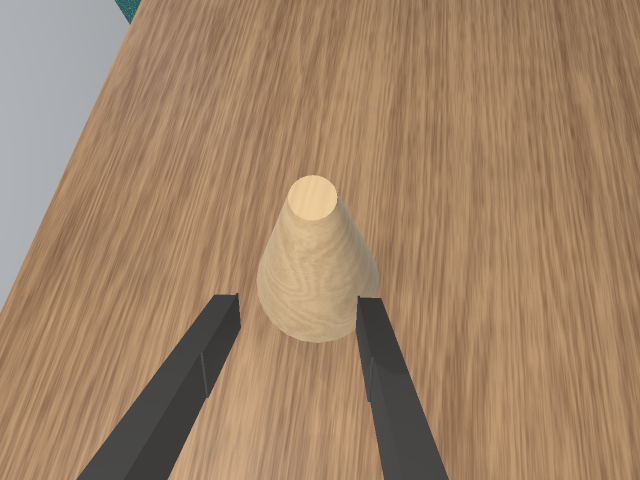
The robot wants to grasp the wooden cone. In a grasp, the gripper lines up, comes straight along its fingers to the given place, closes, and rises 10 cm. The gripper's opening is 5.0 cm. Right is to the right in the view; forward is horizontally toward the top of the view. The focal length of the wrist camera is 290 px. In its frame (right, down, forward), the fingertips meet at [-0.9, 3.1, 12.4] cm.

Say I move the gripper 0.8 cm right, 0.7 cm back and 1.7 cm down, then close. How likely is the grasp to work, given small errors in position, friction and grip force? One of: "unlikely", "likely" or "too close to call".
unlikely

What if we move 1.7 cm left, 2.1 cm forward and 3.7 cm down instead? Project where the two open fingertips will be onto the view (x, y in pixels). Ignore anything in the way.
[230, 277] and [317, 279]

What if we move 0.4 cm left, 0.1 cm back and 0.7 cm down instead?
[235, 313] and [345, 316]
